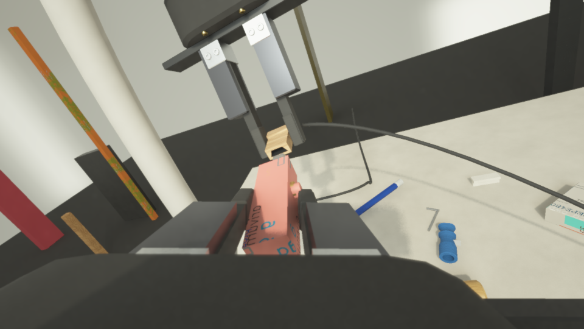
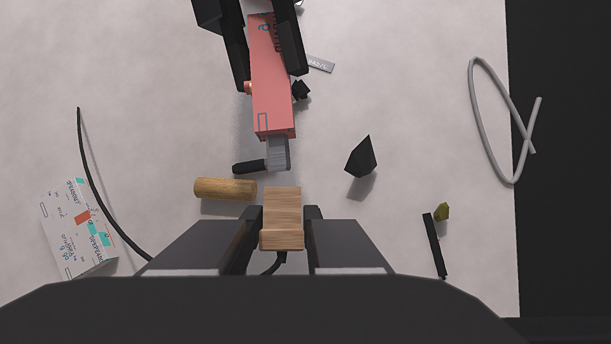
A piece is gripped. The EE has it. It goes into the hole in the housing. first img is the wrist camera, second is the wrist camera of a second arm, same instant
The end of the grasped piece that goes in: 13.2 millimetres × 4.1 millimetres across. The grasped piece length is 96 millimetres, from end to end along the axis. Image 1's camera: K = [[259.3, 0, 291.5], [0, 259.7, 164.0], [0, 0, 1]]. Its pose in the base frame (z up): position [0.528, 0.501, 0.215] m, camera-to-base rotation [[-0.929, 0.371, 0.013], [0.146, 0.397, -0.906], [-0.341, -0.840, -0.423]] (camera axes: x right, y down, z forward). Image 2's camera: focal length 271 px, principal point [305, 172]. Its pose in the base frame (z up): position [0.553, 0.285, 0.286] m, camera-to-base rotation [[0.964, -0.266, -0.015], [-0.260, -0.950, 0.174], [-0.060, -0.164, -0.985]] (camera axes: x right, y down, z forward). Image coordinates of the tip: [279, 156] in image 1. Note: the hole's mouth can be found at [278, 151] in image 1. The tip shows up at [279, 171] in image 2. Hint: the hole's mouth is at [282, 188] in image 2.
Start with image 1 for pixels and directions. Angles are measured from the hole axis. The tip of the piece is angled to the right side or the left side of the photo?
It is angled to the left side.

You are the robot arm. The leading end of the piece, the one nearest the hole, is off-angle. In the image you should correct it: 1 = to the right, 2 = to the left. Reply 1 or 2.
1
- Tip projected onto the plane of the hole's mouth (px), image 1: [280, 150]
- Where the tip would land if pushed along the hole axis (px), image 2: [278, 188]
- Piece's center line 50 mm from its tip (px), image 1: [276, 194]
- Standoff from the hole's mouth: 9.7 mm
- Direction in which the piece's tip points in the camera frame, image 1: [-0.01, -0.49, 0.87]

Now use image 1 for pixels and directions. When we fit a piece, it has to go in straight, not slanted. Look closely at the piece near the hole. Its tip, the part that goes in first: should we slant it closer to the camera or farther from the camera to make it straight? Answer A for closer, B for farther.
A

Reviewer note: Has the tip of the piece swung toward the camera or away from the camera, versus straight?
The tip has swung 5° away from the camera.
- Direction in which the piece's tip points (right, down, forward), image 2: [0.10, 0.97, -0.21]
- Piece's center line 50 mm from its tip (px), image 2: [272, 89]
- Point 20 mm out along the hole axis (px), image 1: [275, 165]
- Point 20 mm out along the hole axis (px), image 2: [283, 153]

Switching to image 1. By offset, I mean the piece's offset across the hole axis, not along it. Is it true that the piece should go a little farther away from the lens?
Yes

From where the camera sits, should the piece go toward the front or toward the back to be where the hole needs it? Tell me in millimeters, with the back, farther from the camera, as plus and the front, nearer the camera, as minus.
+1.4 mm

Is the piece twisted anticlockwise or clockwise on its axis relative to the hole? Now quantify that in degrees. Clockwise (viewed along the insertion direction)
Clockwise, 4°

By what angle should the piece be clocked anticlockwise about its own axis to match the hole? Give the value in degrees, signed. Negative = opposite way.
4

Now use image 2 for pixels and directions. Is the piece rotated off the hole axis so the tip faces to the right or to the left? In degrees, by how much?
Right, 5°

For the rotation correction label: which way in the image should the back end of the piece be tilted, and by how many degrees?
Right, 5°

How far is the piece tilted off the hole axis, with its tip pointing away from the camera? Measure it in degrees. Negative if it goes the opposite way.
2
